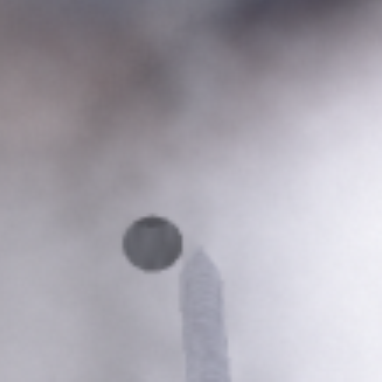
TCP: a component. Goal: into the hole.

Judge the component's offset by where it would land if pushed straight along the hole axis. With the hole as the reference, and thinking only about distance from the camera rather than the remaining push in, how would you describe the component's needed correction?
Further from the camera
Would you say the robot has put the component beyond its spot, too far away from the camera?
No
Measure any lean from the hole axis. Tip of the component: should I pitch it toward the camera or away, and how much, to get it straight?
Toward, 4°
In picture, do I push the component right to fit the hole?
No
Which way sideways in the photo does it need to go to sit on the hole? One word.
left
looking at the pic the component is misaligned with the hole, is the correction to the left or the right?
to the left
